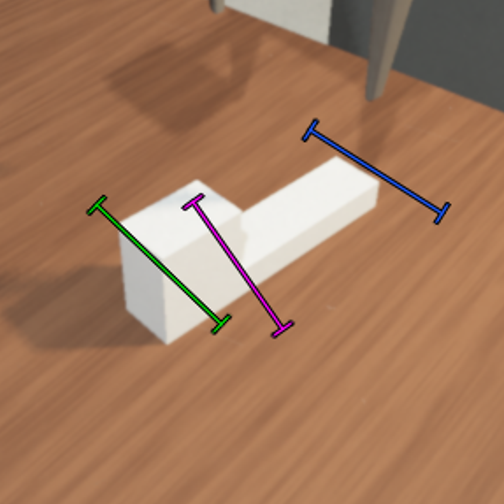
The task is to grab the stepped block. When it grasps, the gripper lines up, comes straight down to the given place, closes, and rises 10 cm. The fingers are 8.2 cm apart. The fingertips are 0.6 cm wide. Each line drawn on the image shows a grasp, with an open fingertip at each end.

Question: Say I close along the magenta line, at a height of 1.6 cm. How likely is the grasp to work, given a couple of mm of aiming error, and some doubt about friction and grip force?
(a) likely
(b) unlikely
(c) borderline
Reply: b
